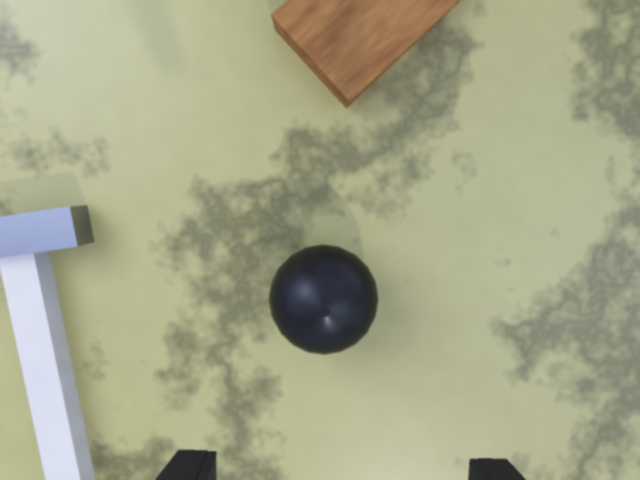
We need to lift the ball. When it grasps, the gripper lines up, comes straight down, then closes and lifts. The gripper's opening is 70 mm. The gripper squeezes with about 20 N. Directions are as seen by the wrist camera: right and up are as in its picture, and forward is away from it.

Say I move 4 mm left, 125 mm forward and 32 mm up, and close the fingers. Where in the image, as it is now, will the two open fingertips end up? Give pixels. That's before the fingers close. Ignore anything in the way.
(257, 299) and (392, 303)

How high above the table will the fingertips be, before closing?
24 mm

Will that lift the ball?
Yes

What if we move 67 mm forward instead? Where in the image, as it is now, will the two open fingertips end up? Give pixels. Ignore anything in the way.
(249, 395) and (421, 400)

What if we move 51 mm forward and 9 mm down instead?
(243, 430) and (429, 436)

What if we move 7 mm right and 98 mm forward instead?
(273, 375) and (422, 379)

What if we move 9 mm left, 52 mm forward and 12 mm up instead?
(220, 374) and (405, 380)
